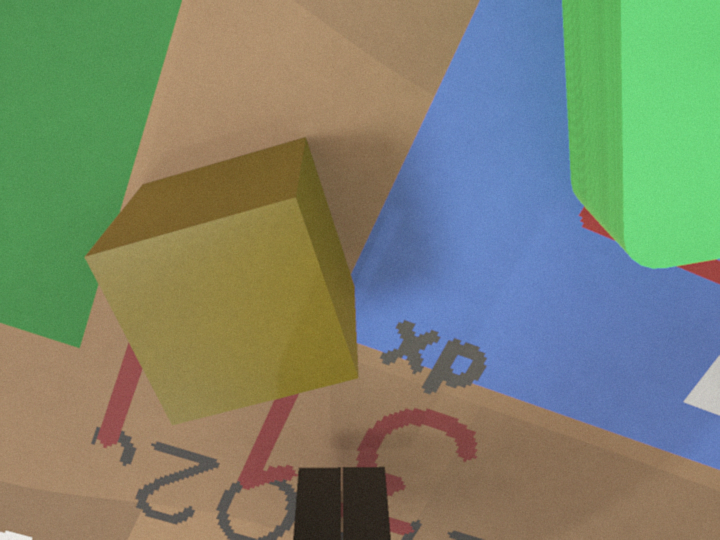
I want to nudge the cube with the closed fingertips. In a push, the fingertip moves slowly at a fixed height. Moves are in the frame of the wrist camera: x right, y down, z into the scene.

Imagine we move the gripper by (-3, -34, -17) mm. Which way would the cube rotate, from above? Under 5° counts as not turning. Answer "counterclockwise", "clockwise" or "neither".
counterclockwise
